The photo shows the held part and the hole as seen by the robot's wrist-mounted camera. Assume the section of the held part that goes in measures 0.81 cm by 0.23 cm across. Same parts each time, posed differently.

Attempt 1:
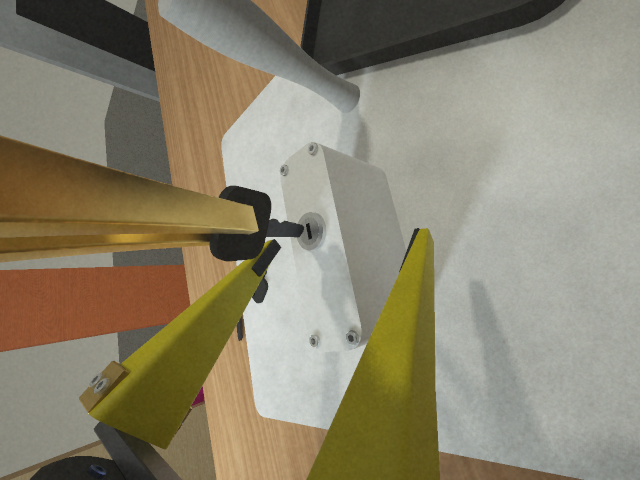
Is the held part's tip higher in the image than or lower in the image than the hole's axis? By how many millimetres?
1 mm higher
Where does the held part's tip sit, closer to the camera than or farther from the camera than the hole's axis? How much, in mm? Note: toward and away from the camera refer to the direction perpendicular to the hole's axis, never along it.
3 mm farther
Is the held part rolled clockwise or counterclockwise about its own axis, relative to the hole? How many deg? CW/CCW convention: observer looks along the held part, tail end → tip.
30° clockwise
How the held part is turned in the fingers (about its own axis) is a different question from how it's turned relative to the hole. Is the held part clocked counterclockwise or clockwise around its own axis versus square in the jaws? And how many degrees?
30° clockwise
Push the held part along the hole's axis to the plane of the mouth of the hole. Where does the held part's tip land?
[304, 229]

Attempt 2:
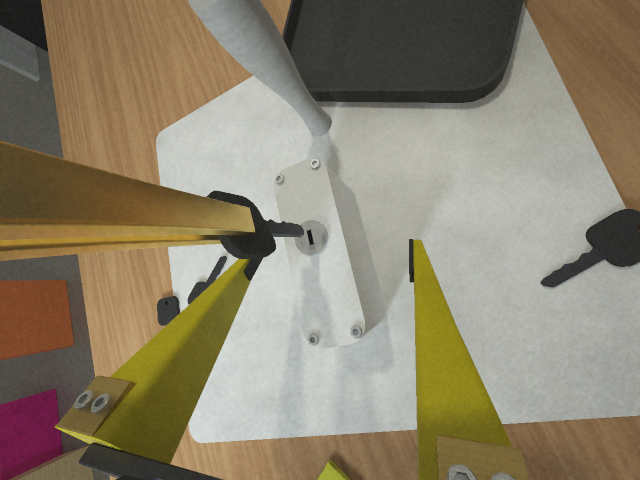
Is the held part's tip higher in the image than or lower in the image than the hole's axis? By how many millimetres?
3 mm higher
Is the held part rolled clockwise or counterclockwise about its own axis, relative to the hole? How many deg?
16° counterclockwise
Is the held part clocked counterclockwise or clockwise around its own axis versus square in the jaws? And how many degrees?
16° counterclockwise
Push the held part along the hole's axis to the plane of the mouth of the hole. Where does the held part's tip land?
[311, 232]

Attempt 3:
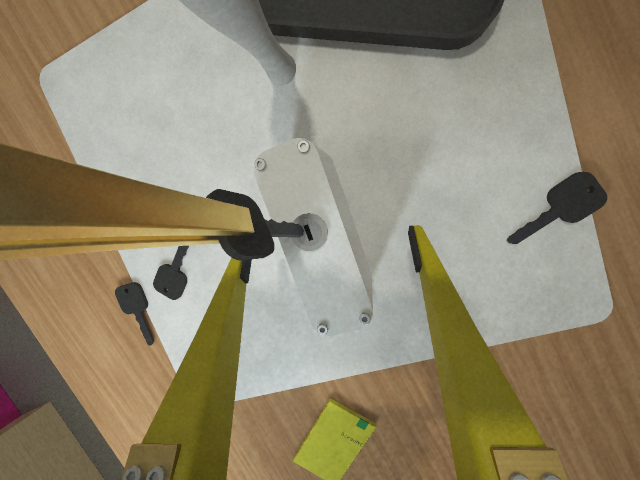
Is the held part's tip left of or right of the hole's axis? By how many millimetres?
4 mm left
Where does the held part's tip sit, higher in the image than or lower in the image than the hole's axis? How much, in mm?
2 mm higher
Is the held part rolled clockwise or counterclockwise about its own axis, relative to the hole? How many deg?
10° counterclockwise
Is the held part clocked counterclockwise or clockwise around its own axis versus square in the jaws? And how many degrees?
10° counterclockwise
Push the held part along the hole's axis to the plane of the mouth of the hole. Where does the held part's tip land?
[301, 229]

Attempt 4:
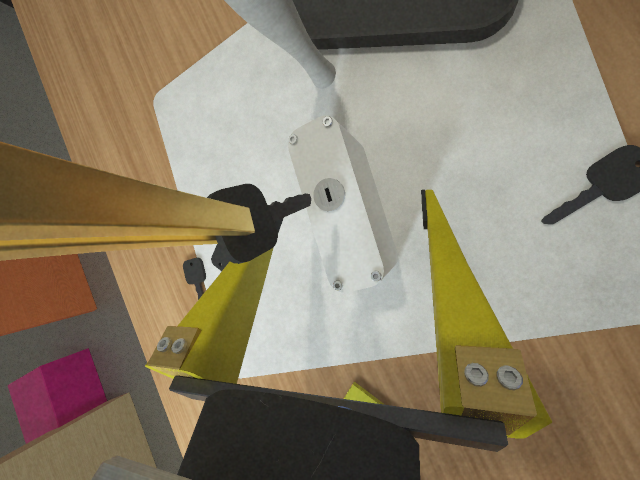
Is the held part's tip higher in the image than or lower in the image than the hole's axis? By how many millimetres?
3 mm lower
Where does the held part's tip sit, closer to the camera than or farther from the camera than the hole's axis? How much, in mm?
2 mm closer
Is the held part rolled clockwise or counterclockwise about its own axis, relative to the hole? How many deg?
3° clockwise
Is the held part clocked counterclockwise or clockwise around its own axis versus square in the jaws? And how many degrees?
2° clockwise
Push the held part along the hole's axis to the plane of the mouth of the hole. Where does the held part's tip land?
[330, 200]

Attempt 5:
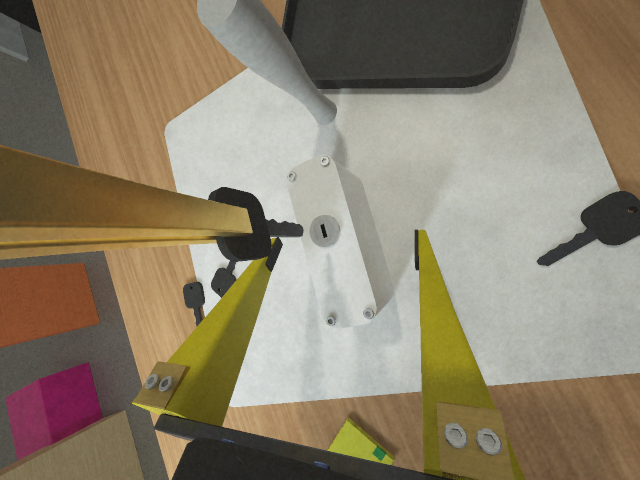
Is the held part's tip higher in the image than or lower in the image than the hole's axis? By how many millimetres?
0 mm
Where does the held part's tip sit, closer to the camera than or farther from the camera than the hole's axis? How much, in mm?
0 mm
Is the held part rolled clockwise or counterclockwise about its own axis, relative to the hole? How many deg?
0°
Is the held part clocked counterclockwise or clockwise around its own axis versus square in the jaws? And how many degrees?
0°
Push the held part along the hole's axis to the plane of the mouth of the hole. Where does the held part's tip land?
[323, 230]

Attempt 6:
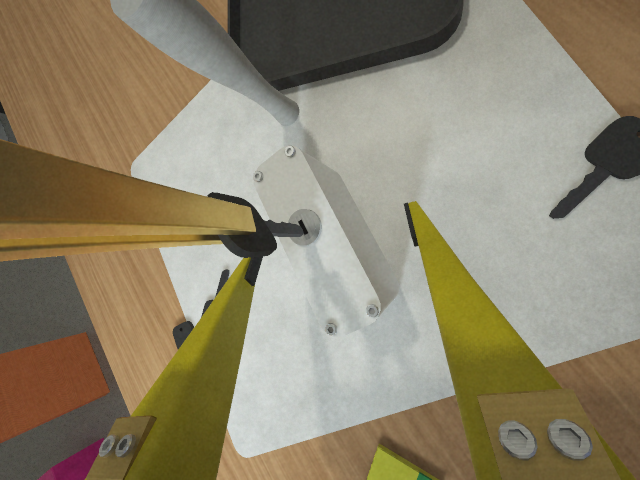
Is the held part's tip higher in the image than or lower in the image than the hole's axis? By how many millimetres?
1 mm lower
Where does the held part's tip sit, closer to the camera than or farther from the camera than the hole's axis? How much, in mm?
1 mm closer
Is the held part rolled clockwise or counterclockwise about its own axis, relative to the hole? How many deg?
8° counterclockwise
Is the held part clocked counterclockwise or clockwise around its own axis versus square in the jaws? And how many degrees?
20° counterclockwise
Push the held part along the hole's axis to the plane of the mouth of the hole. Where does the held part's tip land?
[304, 229]

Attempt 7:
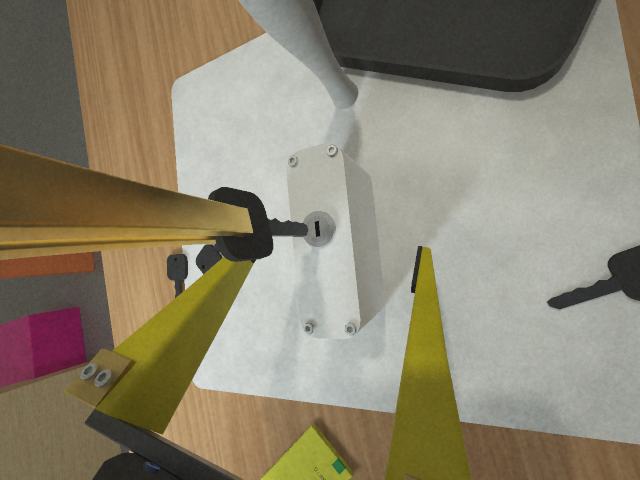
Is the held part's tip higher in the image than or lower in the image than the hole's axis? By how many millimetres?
1 mm lower
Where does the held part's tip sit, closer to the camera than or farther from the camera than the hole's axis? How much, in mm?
2 mm farther
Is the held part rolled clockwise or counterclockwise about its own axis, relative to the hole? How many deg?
10° counterclockwise
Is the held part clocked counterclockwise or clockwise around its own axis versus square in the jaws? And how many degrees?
0°
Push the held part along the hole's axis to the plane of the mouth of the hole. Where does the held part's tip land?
[314, 229]

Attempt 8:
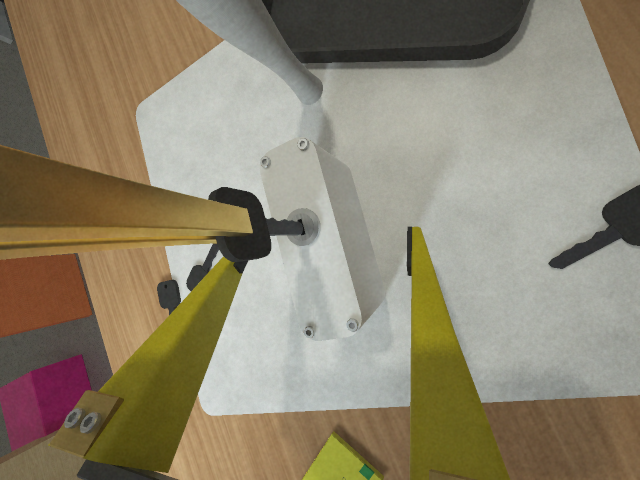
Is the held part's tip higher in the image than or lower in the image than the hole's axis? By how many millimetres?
0 mm
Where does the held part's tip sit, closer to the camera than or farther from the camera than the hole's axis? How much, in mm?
0 mm
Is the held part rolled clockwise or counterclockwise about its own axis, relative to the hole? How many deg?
0°
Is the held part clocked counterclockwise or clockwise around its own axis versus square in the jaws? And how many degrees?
1° clockwise
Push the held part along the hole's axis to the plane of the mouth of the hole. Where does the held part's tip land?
[301, 226]
